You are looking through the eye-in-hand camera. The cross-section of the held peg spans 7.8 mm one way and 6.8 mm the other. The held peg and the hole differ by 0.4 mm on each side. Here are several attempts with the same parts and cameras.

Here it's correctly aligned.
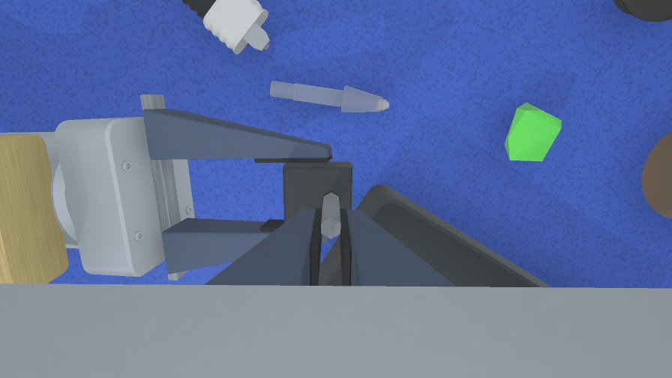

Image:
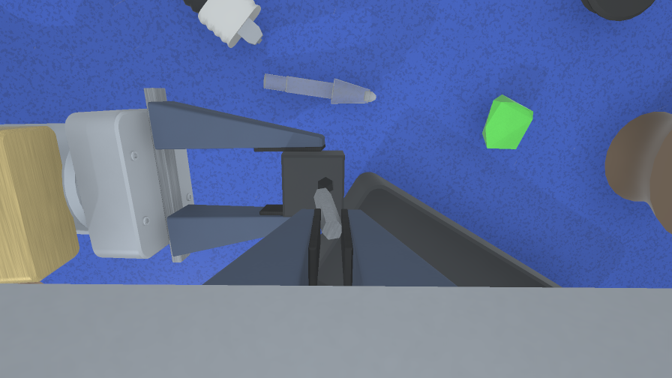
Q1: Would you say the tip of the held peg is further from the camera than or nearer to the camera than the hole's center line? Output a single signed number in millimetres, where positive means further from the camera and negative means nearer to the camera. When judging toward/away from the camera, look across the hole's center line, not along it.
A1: -0.2
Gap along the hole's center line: 17.1 mm

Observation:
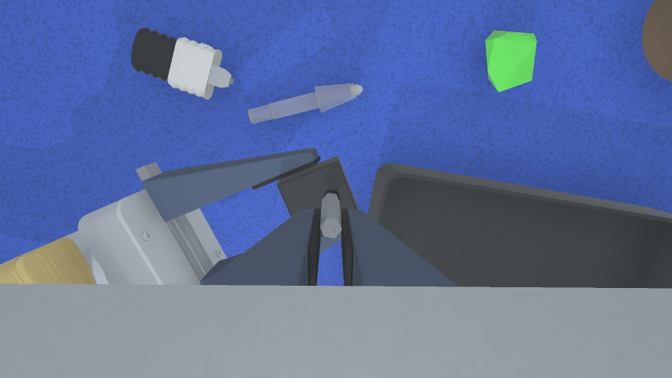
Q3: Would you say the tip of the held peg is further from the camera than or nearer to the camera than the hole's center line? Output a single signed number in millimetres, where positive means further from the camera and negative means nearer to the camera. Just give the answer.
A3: -0.1
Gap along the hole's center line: 5.3 mm

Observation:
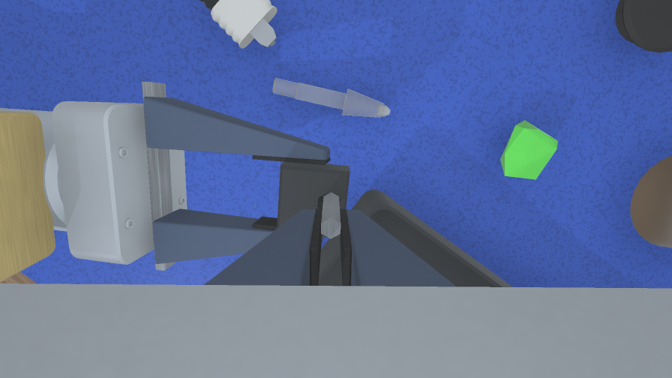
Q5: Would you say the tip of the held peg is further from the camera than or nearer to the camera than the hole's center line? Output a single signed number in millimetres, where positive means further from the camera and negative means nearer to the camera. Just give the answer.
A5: -1.3
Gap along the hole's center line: 0.2 mm

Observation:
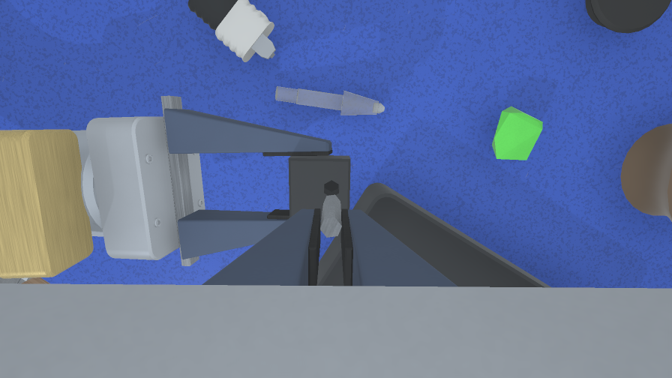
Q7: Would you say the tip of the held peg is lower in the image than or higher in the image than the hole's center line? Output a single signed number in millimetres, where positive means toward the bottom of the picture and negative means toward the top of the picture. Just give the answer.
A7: 2.3
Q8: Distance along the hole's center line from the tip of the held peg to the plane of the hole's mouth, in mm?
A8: Hard to tell when looking along the axis: probably 11 to 29 mm. A look from the side would help.

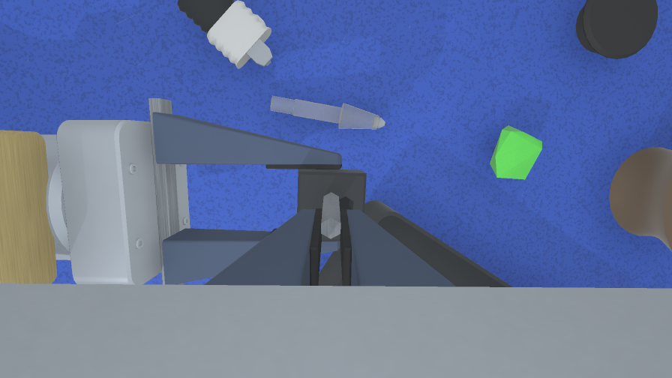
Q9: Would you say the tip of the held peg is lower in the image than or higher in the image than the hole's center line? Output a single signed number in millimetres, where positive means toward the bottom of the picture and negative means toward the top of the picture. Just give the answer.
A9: -2.7
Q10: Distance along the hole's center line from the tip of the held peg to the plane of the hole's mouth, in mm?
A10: Hard to tell when looking along the axis: probably 0 to 10 mm. A look from the side would help.

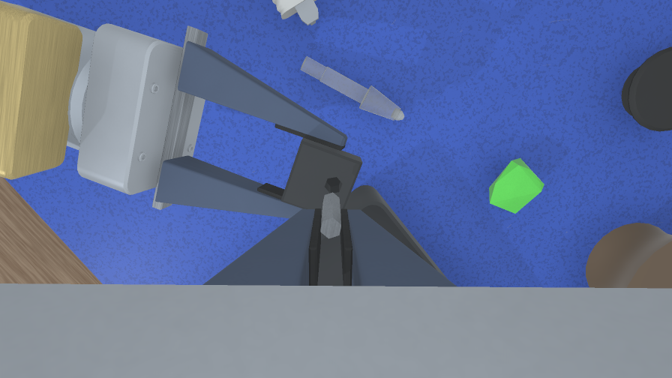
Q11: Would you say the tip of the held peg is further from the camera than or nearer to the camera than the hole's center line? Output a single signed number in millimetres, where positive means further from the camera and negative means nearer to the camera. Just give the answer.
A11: 3.6
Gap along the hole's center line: 12.9 mm
